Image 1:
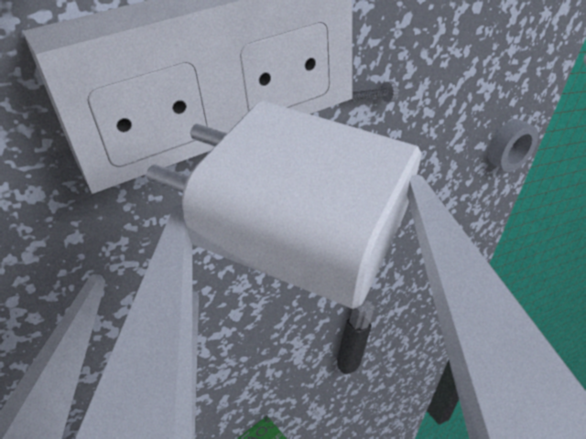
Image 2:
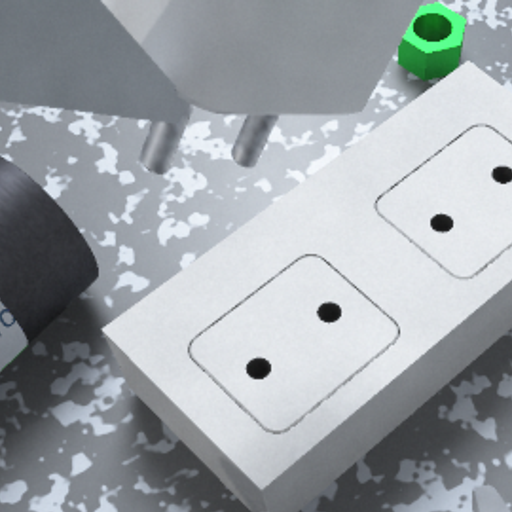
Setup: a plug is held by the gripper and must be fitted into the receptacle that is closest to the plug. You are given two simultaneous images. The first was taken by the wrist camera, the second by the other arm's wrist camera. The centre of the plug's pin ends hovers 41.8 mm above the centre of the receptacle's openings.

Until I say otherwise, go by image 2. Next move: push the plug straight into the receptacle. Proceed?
Not yet. Swing the plug's tail end 32° to the left and 13° nearer to the camera, pivoting on its tip. Move the plug 10.8 mm to the right and 5.5 mm nearer to the camera. Then guide it straight in.
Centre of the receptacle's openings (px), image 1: x=152, y=116
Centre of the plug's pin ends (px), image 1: x=173, y=150
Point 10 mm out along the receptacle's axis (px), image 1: x=162, y=128
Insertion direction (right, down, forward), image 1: [-0.51, -0.52, 0.68]
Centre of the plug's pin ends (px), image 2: x=200, y=163
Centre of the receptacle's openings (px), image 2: x=294, y=340
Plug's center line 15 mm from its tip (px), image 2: x=239, y=71
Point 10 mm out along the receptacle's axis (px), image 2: x=290, y=309
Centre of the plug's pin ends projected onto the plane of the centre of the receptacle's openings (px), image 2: x=237, y=325
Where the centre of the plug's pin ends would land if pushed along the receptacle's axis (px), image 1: x=125, y=92
